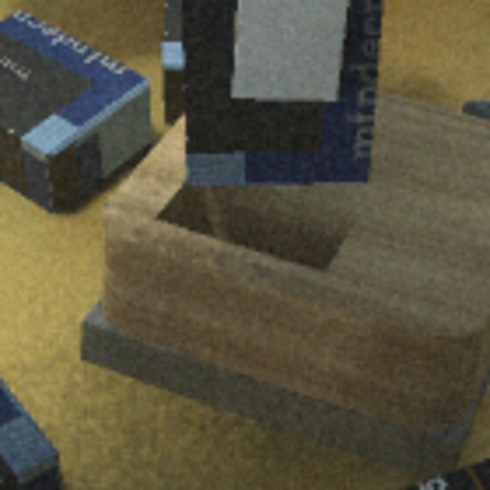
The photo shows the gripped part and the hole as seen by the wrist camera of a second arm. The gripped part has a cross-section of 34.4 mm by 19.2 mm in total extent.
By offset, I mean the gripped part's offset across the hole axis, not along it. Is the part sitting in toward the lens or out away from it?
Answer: out

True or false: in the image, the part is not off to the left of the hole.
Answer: True

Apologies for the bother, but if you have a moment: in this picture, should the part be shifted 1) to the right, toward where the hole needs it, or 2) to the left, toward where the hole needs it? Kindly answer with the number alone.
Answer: 2

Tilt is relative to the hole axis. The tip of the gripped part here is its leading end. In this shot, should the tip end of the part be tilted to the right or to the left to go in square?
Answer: It should be tilted to the left.

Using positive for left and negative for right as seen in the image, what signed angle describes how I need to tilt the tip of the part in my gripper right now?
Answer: 3°

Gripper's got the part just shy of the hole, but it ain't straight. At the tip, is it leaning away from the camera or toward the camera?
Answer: Away

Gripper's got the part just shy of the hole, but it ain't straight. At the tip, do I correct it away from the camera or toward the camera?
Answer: Toward

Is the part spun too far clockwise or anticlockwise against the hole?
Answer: anticlockwise

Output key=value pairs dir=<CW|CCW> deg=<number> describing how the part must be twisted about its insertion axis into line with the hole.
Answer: dir=CW deg=25

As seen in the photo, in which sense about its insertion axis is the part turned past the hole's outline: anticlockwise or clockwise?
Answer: anticlockwise
